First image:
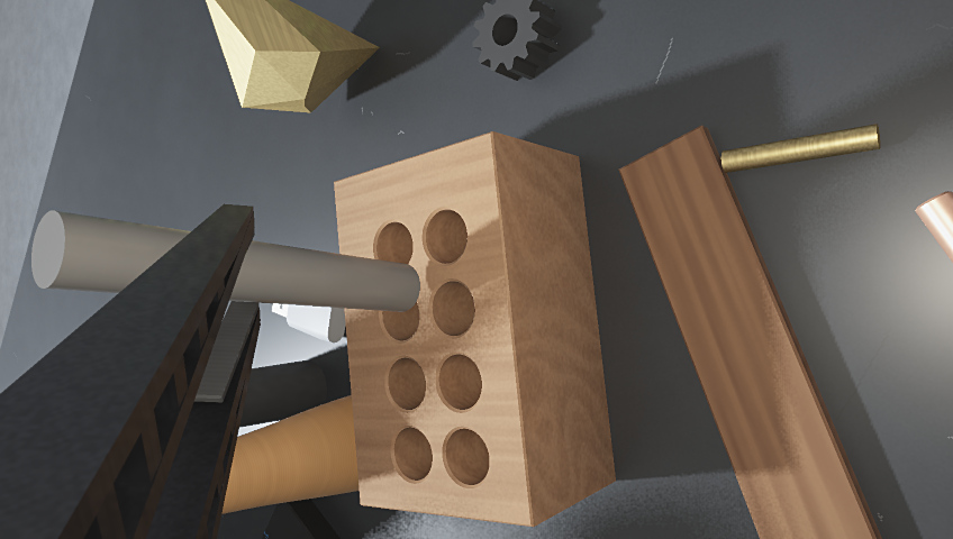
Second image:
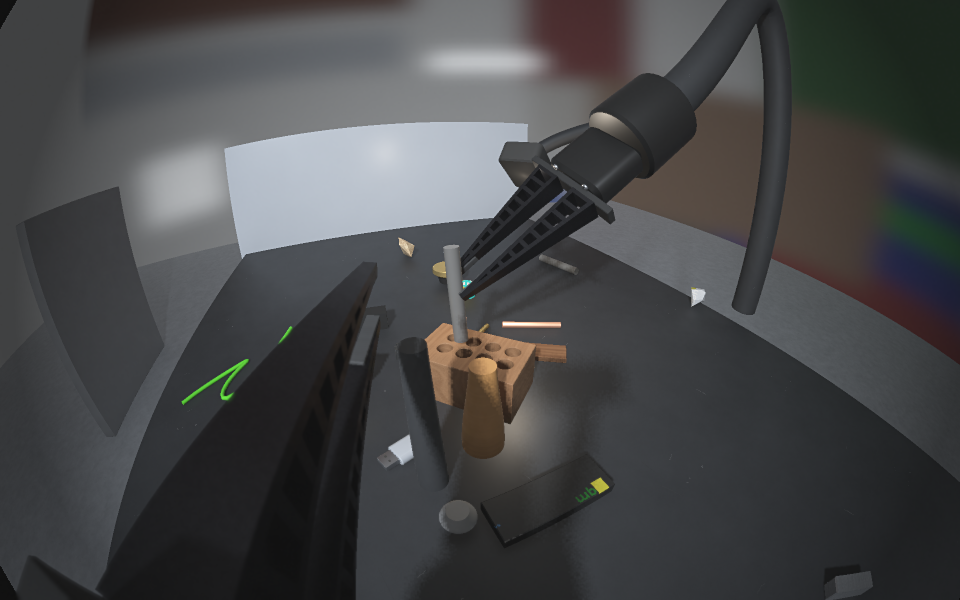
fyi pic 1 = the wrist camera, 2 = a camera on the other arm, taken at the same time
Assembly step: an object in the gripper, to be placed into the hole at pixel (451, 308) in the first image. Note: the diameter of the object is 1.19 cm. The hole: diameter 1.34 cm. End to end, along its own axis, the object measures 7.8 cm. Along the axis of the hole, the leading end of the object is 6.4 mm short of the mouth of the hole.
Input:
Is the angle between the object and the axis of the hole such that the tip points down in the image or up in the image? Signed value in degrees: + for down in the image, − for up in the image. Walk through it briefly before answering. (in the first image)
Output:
Tip at [402, 287]
50 mm back along its center line: [216, 267]
If it were straight, that would be at [213, 291]
The difference has a component of 24.1 px up in the image
At about 5.4 px/mm, that's 24.1 / 5.4 = 4.5 mm
Its back end leans asin(4.5 / 50) = 5° that way, so its tip points down in the image
So: 5

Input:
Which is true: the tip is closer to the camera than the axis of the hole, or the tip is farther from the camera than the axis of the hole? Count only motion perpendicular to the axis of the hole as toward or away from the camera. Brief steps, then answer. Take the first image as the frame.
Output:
The first image: tip at [402, 287], hole at [451, 308]
The second image: tip at [461, 339], hole at [473, 341]
Let g be the gap along the axis, d the offset away from the first image's camera, and s the offset downward in the first image
s ≈ -5.6 mm
In the first image it looks 11.7 mm out along the axis: 0.64 g + 0.77 d + 0.02 s = 11.7
In the second image it looks 2.2 mm out along the axis: 0.83 g - 0.47 d - 0.28 s = 2.2
Solving: g = 6.4 mm, d = 10.0 mm
So: farther

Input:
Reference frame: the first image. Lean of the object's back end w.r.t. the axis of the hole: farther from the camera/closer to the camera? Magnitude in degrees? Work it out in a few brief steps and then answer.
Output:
If it were straight, the object would be seen about 44° from end-on
It's seen about 43° from end-on
Its back end leans 44 - 43 = 1° closer to the camera, so its tip points farther from the camera
So: 1° closer
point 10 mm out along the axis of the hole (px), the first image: [423, 310]
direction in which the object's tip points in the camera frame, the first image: [0.60, 0.10, 0.80]
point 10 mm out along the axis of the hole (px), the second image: [473, 331]
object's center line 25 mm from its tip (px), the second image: [458, 311]
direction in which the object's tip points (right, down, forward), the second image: [0.06, 0.92, 0.39]
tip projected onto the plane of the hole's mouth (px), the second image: [461, 345]
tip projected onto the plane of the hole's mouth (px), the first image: [419, 287]

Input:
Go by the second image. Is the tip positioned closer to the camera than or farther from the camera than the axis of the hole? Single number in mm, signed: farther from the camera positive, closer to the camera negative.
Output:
-5.6

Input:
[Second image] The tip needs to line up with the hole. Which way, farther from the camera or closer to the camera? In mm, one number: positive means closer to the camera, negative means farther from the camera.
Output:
-5.6

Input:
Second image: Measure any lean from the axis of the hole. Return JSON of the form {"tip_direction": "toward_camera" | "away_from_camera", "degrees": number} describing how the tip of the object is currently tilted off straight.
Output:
{"tip_direction": "toward_camera", "degrees": 3}

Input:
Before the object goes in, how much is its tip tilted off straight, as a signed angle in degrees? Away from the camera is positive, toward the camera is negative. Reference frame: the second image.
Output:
-3°
